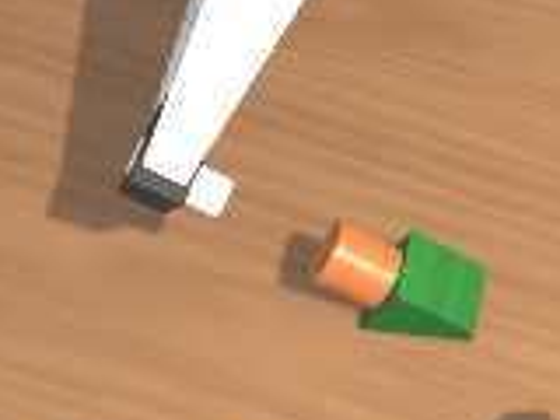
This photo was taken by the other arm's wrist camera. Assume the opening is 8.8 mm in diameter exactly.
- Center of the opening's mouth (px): (325, 250)
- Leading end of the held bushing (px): (224, 199)
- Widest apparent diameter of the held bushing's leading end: 41 px
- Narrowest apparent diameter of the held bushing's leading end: 5 px
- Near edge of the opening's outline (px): (330, 252)
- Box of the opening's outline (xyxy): [314, 229, 336, 270]
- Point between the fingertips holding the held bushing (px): (148, 198)
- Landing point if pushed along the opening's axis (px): (325, 250)
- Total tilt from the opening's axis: 0 degrees
